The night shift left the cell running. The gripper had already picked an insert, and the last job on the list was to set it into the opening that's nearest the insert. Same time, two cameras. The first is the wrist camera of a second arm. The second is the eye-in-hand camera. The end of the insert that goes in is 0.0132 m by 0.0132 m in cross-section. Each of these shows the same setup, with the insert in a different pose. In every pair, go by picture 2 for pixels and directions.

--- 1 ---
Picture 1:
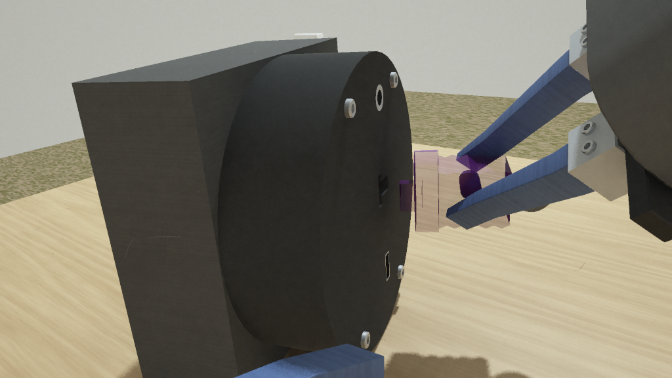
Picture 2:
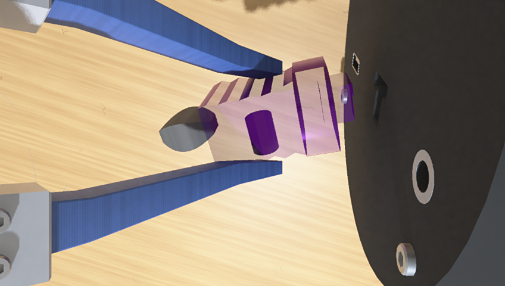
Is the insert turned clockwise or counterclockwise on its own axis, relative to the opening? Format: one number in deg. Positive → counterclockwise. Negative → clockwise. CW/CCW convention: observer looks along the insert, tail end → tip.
3
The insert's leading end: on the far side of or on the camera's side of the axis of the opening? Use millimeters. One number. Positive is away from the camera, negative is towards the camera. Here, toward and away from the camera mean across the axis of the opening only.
1.4

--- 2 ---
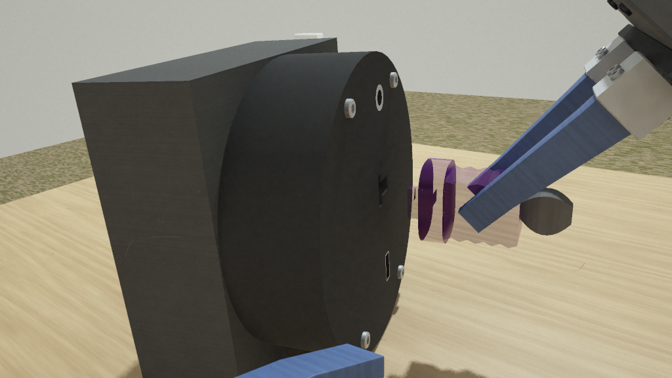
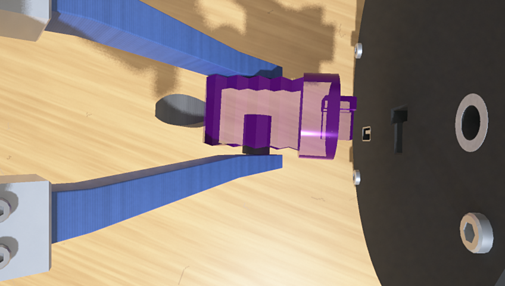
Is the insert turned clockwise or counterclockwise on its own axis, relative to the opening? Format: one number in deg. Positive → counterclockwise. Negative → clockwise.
0
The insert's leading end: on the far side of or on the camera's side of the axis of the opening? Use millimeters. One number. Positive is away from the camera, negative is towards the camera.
3.3

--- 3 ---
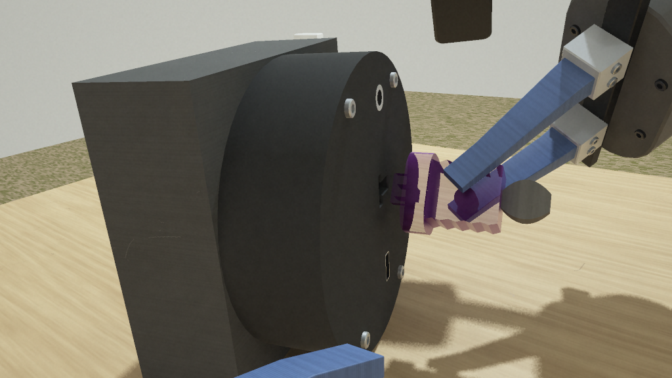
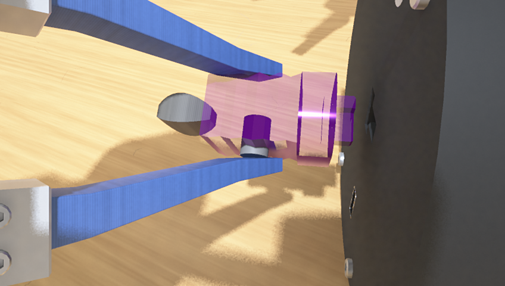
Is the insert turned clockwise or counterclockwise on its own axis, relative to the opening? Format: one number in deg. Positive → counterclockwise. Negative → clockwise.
-35
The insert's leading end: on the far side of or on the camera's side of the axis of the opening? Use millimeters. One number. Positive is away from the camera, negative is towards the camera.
1.1

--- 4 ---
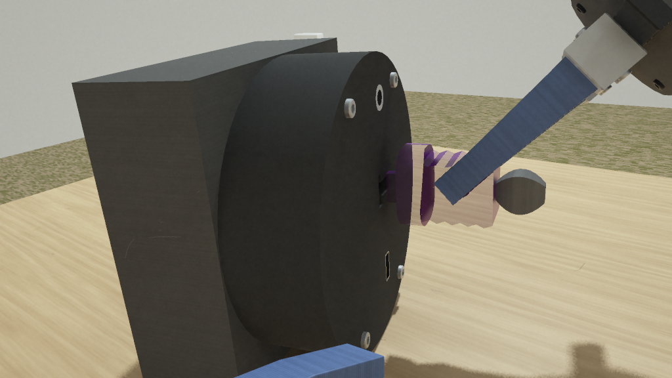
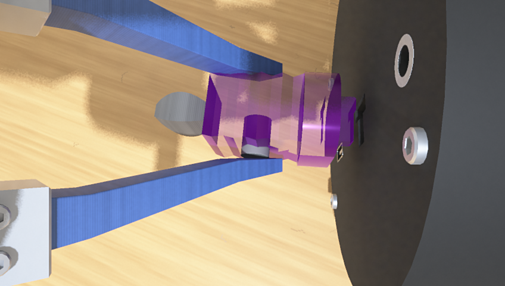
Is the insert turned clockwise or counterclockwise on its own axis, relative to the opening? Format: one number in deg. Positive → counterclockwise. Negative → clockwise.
0
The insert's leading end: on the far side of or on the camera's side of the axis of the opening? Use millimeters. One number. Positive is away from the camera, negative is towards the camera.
-1.9

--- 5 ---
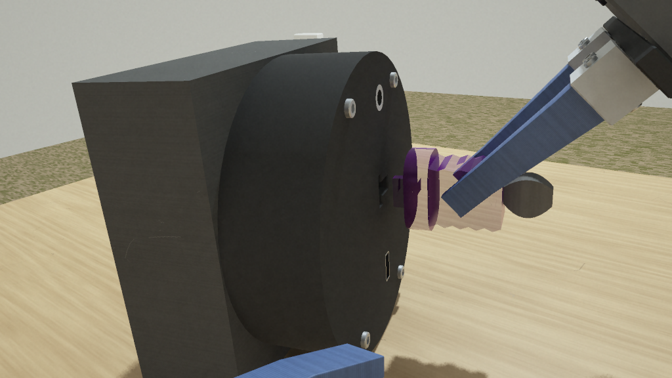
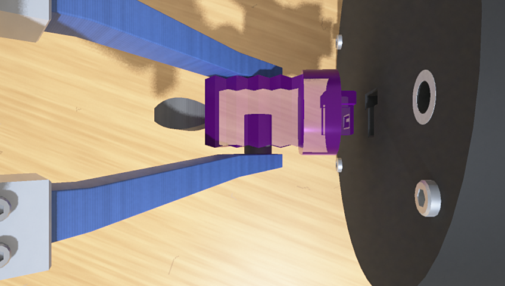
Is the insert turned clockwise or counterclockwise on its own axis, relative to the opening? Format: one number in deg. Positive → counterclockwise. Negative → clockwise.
0
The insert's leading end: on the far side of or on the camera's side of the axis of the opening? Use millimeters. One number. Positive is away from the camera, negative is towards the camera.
0.0
